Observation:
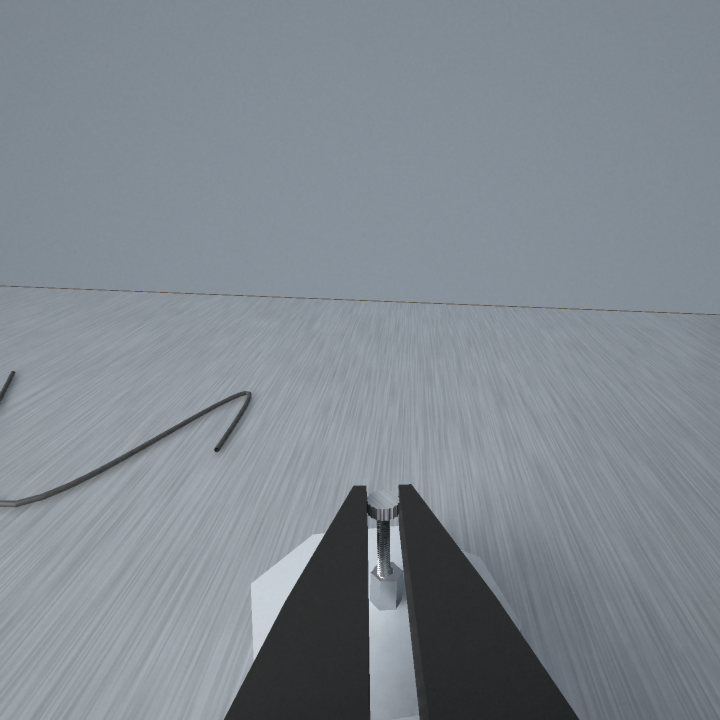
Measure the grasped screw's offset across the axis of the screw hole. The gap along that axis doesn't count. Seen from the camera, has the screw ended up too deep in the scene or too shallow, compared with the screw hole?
Too shallow
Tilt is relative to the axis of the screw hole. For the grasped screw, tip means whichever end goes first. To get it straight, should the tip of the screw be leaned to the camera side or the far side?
Lean it 3° to the camera side.
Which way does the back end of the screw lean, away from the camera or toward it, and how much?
Toward the camera, 3 degrees.
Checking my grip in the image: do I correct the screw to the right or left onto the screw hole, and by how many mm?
Right, 1.0 mm
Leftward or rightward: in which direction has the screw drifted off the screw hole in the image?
Leftward
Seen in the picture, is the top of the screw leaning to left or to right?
left
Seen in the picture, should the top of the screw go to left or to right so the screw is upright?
right
